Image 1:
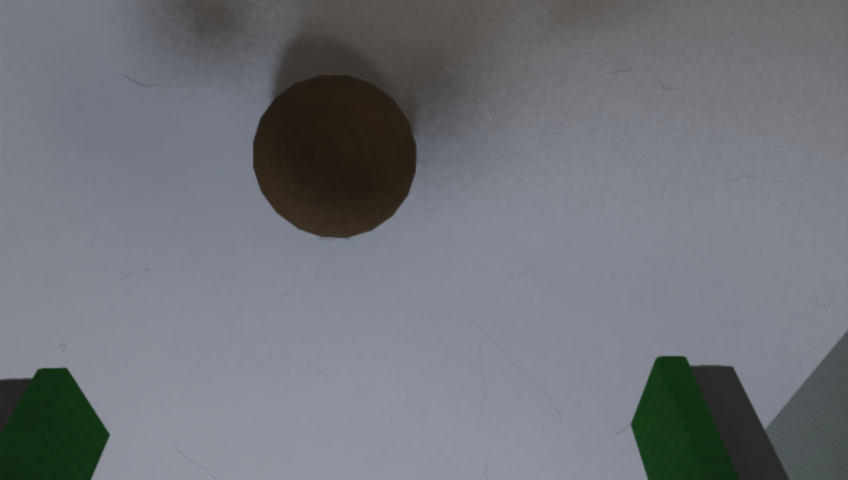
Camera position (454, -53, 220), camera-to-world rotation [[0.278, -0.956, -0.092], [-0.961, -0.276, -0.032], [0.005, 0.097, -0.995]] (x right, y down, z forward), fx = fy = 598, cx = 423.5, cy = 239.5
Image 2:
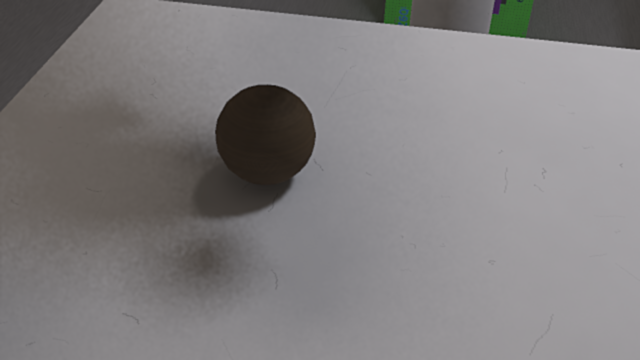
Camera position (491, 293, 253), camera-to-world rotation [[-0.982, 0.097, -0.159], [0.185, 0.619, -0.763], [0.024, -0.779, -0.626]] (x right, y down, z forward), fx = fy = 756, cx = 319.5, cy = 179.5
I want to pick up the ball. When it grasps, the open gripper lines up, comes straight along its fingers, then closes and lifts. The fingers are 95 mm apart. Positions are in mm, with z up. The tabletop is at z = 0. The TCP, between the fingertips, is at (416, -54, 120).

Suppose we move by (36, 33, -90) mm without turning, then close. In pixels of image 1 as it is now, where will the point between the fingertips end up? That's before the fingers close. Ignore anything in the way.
(322, 159)

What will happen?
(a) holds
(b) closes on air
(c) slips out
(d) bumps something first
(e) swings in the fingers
a
